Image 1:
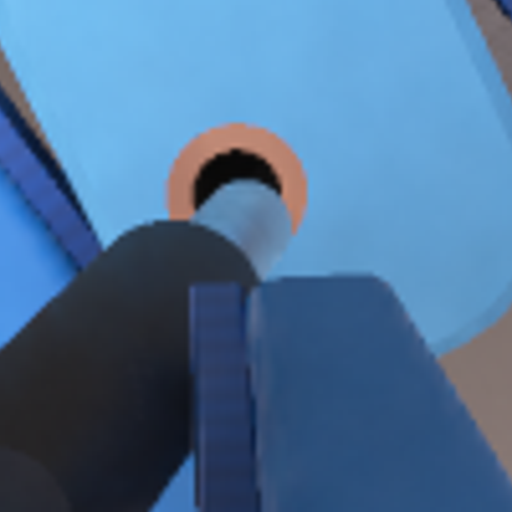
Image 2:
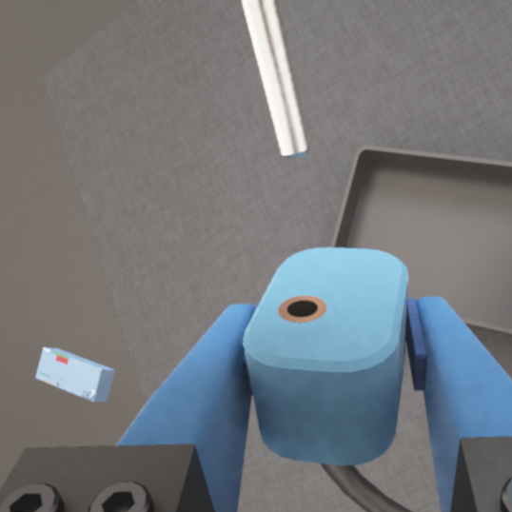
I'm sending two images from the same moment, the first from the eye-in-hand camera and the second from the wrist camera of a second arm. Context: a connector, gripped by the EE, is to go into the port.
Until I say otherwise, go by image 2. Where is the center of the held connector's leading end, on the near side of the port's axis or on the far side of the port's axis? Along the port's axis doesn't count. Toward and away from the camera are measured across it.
far side

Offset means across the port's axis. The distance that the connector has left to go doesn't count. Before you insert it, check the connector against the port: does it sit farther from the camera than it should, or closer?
Farther

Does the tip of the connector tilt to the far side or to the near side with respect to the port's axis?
near side

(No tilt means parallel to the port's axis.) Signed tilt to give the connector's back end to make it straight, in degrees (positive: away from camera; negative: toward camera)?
-7°

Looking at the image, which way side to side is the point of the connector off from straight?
Right

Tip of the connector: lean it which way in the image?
Left
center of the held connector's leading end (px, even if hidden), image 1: (248, 224)
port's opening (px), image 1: (236, 194)
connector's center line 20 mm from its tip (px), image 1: (164, 323)
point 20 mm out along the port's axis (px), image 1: (252, 266)
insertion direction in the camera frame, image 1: [0.05, -0.27, 0.96]
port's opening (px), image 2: (302, 308)
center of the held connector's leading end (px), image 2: (297, 154)
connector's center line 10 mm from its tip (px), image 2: (276, 67)
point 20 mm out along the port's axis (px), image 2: (289, 174)
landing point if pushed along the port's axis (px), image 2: (310, 301)
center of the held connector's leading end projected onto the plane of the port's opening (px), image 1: (231, 151)
